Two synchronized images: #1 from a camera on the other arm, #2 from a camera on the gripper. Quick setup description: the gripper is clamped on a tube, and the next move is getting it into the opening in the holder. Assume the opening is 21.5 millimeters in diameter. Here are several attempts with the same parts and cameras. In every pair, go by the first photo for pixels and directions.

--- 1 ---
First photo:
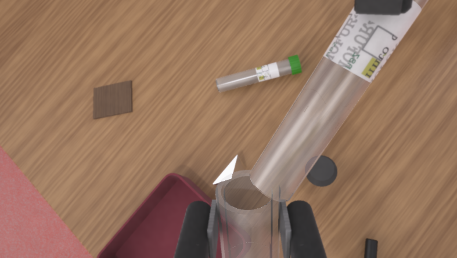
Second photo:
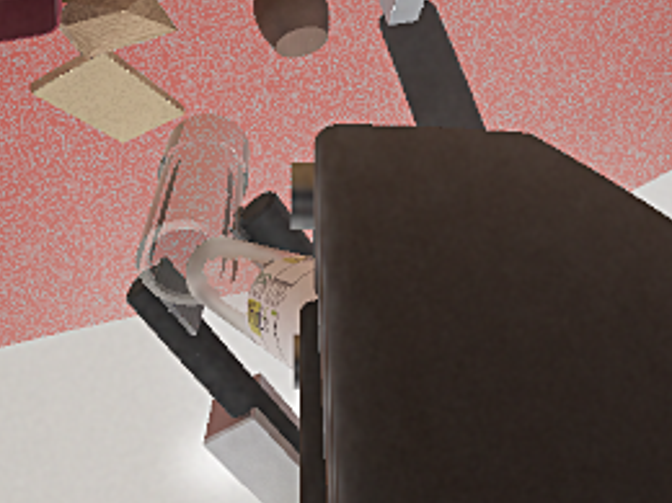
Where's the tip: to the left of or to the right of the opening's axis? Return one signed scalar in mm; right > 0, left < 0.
8.8
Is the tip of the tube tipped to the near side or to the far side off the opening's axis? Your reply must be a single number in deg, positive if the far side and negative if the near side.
-13
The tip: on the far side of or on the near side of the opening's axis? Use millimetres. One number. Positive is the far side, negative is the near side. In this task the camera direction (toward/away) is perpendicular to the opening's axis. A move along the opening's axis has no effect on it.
-4.5
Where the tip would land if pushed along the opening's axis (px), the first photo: (268, 197)
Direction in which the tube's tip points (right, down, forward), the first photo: [-0.47, 0.83, 0.29]

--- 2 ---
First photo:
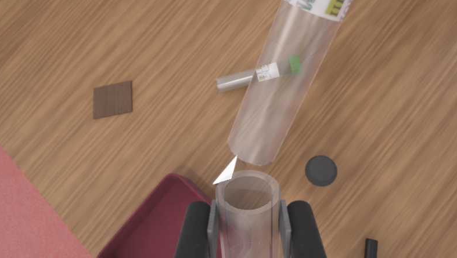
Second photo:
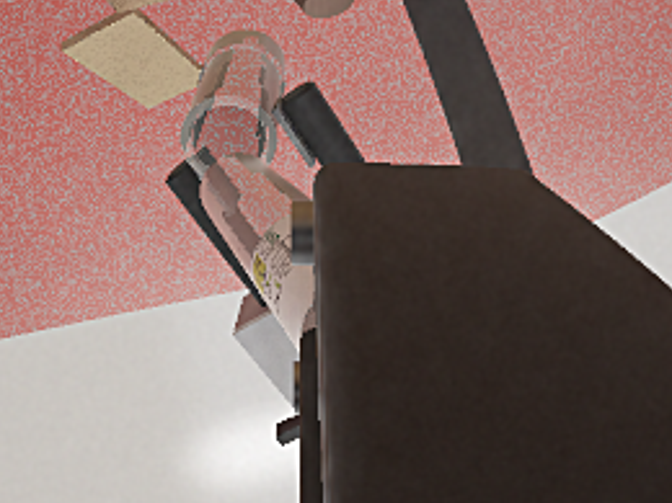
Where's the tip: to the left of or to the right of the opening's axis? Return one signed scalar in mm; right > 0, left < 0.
1.7
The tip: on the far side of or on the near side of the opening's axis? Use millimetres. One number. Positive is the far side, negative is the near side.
-4.8
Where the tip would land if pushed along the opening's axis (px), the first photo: (252, 197)
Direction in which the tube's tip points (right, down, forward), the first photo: [-0.31, 0.82, 0.47]

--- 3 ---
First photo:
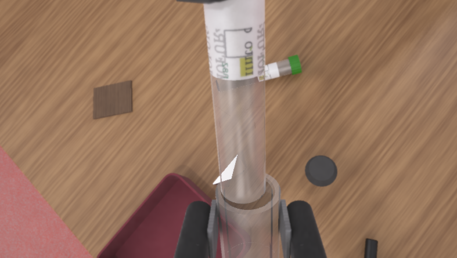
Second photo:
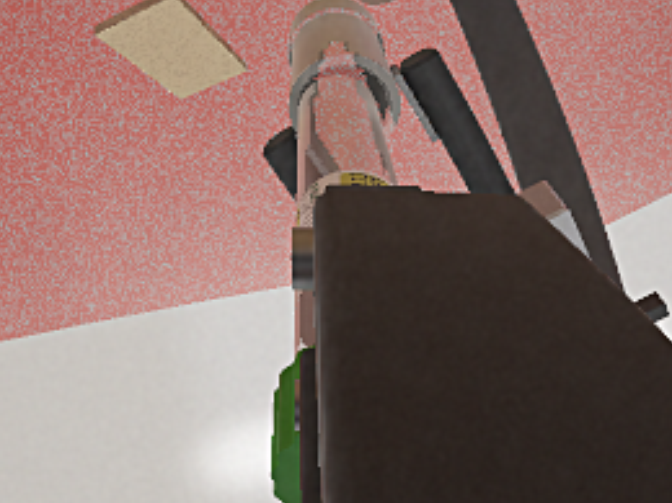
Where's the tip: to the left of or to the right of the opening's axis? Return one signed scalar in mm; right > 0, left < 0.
-1.9
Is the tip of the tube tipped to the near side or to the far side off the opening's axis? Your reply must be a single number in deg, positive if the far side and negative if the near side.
0
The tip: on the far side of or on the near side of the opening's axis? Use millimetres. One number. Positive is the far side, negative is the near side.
0.5
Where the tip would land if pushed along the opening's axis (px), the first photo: (243, 189)
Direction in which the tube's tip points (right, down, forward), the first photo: [0.06, 0.87, 0.49]

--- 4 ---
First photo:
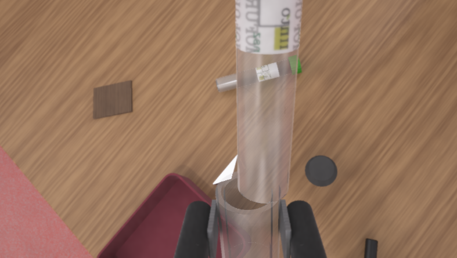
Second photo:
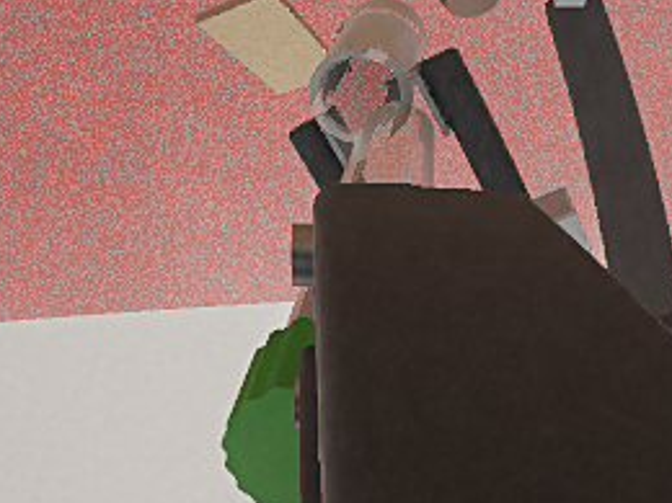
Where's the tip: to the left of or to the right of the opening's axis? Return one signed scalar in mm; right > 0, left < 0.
6.2
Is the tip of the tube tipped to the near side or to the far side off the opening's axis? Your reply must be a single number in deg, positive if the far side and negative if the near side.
-3
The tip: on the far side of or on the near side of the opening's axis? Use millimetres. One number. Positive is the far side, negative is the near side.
-11.5
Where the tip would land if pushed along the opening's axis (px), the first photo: (263, 209)
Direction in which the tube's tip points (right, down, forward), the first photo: [0.02, 0.89, 0.45]

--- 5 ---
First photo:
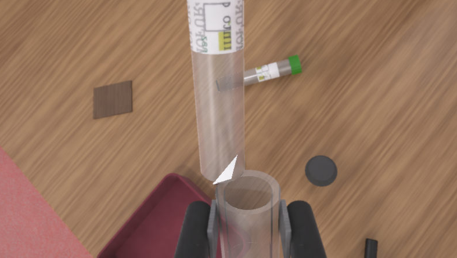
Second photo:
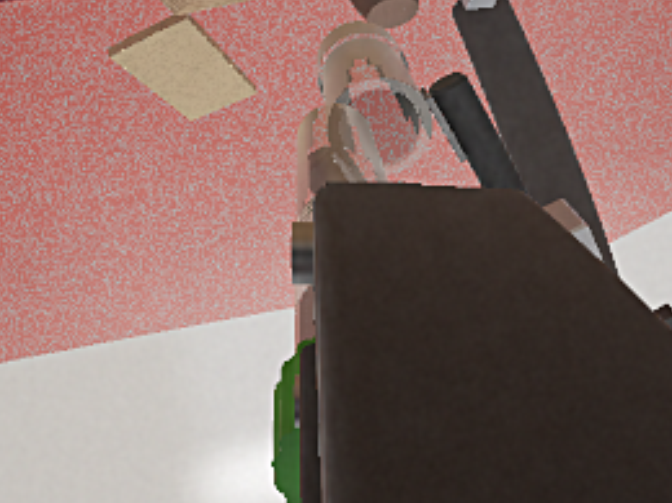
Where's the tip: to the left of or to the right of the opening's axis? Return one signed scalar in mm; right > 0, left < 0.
-10.4
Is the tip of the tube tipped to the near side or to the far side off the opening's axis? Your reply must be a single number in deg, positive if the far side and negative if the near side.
-2
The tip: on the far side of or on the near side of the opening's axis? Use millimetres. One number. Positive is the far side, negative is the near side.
6.9
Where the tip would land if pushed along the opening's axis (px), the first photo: (223, 181)
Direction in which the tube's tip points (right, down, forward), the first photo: [0.03, 0.89, 0.46]
